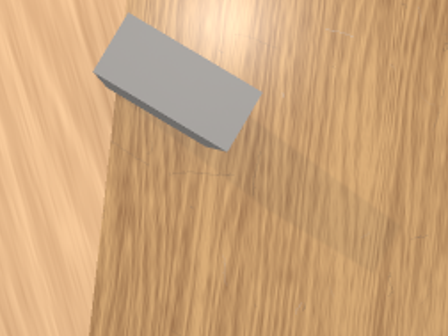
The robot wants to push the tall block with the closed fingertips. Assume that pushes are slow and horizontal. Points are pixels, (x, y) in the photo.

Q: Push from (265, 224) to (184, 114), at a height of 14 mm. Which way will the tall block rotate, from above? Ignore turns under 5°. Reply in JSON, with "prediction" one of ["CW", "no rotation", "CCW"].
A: {"prediction": "no rotation"}

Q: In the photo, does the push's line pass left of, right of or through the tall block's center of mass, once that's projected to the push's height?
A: Through it

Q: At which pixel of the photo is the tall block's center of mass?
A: (172, 89)
